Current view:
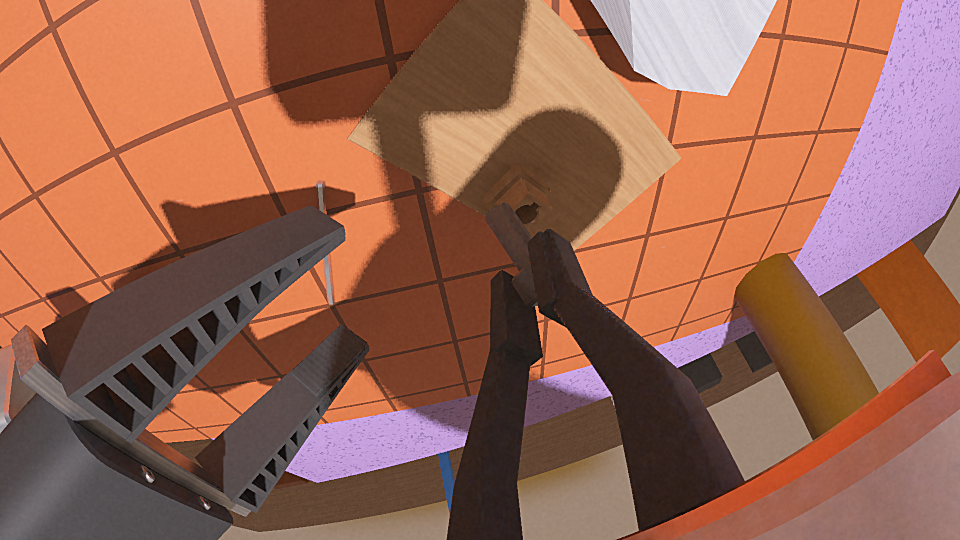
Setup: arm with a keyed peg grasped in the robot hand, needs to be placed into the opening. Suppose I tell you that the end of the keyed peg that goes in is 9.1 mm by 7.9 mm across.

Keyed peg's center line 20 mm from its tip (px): (528, 261)
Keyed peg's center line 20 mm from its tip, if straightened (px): (511, 257)
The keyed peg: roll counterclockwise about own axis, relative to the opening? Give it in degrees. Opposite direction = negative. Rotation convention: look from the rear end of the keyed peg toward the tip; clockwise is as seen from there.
4.8
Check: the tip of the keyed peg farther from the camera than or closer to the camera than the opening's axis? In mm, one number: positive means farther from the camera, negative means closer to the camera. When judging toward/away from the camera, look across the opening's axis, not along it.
-14
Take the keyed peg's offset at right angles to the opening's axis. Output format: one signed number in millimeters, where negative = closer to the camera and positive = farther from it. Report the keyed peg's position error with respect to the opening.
-14
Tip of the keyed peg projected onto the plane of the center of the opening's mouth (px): (489, 197)
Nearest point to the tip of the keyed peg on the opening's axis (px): (532, 230)
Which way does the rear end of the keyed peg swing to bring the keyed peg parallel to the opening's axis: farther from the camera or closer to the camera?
Closer
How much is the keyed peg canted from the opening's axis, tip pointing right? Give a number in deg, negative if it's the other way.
-11.1
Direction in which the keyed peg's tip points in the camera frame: [-0.47, -0.78, 0.42]
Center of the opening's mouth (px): (525, 215)
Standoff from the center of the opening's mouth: 8 mm
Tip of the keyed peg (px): (495, 213)
